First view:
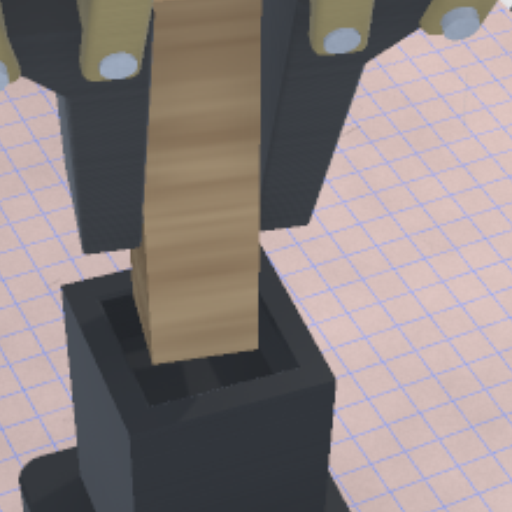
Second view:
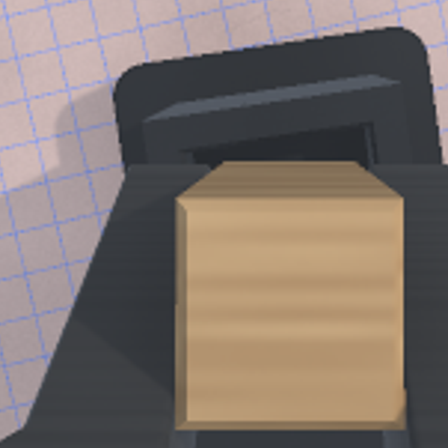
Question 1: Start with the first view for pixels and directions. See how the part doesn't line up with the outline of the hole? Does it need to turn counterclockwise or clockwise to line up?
counterclockwise
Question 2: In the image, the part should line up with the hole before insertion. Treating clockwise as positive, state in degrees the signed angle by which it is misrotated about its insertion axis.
+8°
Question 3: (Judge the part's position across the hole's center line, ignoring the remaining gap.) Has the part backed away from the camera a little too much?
Yes
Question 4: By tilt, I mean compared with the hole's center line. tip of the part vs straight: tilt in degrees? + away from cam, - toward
-3°
